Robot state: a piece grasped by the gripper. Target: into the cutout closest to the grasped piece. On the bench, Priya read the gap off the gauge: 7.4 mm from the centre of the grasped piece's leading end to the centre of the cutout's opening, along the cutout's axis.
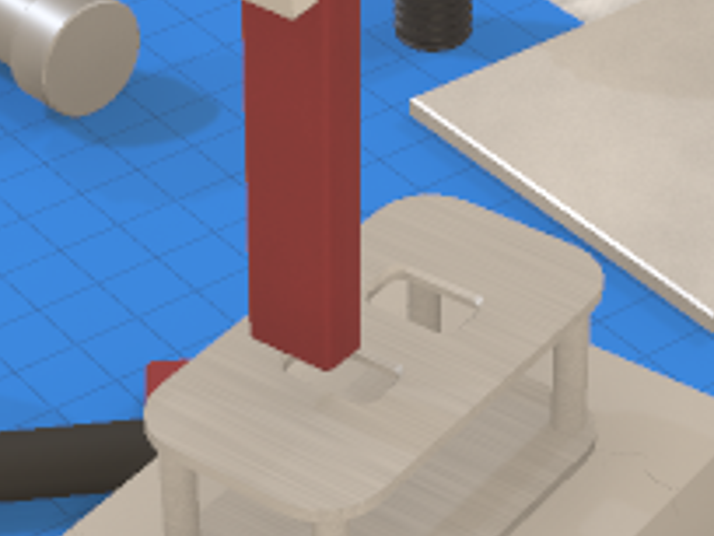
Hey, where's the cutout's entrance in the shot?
[340, 367]
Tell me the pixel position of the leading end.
[304, 344]
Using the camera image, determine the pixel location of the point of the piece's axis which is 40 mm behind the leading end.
[302, 86]
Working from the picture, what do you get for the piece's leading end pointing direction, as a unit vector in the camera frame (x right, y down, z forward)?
[0.00, 0.81, 0.58]
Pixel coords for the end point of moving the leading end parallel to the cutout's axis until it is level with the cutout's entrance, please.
[306, 387]
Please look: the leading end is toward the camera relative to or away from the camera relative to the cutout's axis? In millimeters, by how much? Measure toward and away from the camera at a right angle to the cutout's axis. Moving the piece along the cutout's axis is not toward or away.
Toward, 4 mm
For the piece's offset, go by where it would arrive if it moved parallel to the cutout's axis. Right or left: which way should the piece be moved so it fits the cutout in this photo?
right
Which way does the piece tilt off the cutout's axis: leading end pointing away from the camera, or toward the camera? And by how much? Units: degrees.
Toward, 1 deg
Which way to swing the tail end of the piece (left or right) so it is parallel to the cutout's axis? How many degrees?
Left, 1 deg
